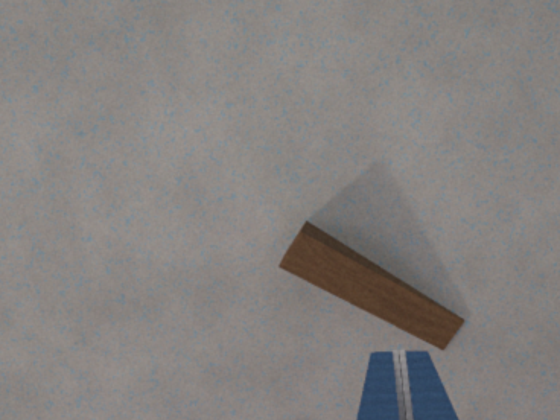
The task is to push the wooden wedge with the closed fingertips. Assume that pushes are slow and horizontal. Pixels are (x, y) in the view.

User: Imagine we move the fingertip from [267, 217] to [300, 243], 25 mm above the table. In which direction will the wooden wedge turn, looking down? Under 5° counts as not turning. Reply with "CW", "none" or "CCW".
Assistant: none

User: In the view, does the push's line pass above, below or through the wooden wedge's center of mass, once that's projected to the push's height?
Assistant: Through it

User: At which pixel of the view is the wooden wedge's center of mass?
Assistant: [354, 277]
